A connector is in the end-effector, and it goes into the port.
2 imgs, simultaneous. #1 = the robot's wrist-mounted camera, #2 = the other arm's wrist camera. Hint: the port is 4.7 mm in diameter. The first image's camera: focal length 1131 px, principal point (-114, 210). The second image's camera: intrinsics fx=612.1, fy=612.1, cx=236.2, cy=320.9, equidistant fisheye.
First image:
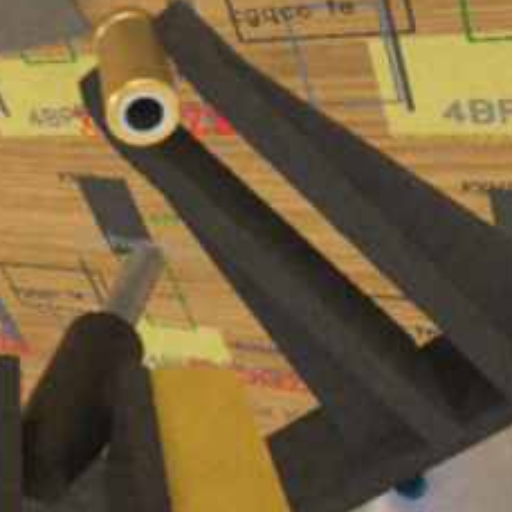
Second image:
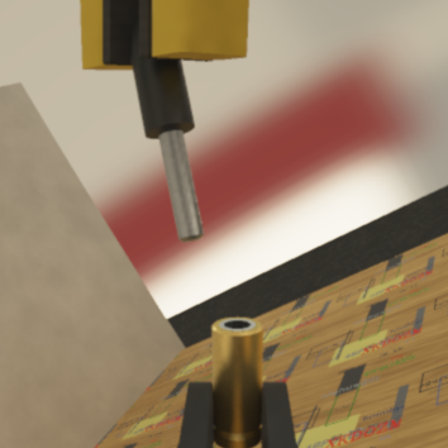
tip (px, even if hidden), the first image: (147, 257)
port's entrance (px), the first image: (144, 114)
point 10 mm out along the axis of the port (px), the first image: (153, 155)
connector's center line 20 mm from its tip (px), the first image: (98, 356)
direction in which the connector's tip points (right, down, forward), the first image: [0.42, -0.45, 0.79]
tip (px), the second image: (192, 240)
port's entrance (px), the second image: (237, 324)
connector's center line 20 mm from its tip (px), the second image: (167, 119)
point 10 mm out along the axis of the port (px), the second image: (237, 268)
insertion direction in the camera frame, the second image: [0.00, 0.95, 0.33]
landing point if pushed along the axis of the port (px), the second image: (194, 338)
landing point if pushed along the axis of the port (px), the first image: (134, 183)

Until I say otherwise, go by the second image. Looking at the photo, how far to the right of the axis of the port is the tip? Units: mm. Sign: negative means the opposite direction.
-7.2

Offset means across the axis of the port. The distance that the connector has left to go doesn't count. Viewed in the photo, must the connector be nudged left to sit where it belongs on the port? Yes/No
No

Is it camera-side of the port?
Yes.

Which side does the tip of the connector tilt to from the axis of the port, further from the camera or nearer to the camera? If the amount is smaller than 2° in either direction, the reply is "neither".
nearer

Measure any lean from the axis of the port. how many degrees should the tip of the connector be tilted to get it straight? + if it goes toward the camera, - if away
-17°

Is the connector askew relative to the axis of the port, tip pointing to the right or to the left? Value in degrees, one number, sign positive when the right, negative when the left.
+11

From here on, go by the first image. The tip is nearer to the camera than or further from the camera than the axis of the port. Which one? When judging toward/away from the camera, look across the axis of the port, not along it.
further

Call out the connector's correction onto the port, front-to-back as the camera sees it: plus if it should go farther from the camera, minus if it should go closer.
-9.2 mm
